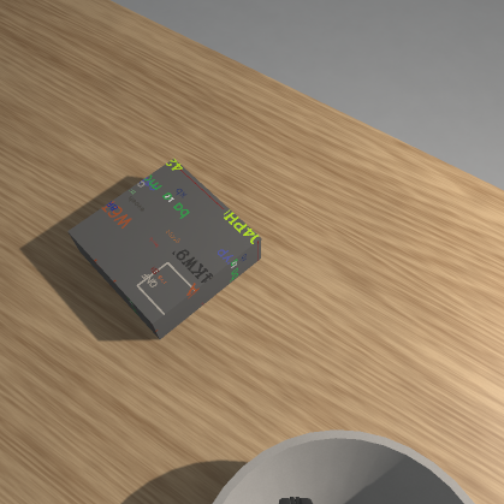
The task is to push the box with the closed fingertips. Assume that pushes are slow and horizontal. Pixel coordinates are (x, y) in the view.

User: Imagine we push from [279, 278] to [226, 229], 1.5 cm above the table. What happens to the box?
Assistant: It slides, and turns counterclockwise by about 15° (seen from above).
